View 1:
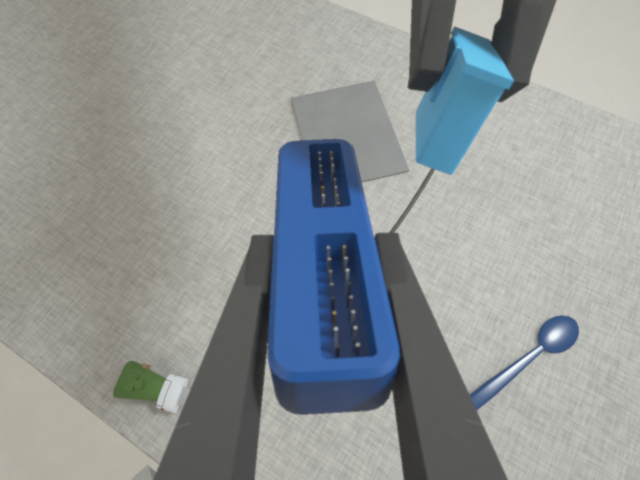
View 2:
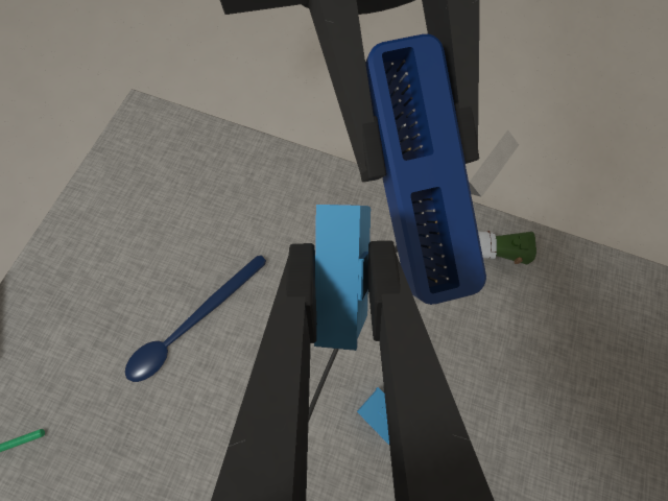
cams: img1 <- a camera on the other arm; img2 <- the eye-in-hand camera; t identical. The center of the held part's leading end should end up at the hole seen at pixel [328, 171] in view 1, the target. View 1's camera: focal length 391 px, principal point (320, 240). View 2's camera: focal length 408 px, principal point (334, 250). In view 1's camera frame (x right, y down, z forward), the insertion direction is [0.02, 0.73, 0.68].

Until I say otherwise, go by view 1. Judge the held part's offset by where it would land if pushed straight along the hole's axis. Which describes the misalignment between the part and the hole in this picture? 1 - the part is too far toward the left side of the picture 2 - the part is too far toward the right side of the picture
2
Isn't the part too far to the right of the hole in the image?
Yes
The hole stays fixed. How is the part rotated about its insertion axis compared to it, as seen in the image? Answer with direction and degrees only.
clockwise 14 degrees
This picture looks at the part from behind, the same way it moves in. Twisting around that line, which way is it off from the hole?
Clockwise.
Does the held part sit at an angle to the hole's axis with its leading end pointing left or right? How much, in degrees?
17 degrees left
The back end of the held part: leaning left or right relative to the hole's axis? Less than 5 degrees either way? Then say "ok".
right
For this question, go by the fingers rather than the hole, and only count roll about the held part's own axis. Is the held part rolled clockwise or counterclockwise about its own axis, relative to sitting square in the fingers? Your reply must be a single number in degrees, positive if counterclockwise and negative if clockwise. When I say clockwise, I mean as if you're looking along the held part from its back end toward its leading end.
-3
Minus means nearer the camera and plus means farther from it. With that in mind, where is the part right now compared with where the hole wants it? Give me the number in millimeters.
+5.6 mm
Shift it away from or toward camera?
Toward
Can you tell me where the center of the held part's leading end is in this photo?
(431, 140)
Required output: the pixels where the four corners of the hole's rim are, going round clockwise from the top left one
(308, 143), (340, 142), (351, 206), (312, 208)
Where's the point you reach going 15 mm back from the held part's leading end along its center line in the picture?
(456, 93)
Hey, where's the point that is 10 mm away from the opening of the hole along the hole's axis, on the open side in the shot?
(327, 143)
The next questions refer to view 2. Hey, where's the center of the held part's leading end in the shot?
(352, 262)
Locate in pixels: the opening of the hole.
(435, 240)
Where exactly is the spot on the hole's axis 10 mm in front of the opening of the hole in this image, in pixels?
(445, 242)
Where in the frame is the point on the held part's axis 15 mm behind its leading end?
(344, 270)
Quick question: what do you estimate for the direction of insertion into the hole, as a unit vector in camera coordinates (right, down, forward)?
[-0.09, -0.08, 0.99]
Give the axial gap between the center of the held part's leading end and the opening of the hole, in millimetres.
10.2
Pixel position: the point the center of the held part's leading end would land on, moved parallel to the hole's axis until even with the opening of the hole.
(348, 258)
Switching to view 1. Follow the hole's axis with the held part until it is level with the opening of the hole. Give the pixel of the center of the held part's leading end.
(426, 168)
